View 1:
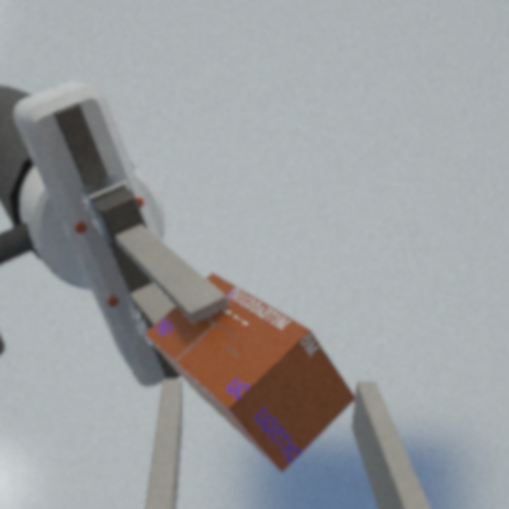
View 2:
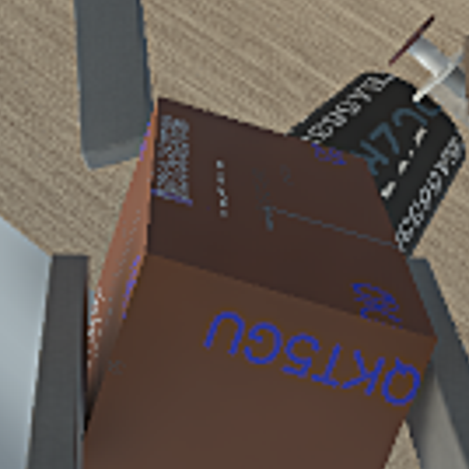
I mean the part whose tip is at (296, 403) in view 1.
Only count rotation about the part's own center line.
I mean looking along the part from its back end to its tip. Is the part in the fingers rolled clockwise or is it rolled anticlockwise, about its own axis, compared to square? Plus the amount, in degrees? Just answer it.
clockwise, 16°
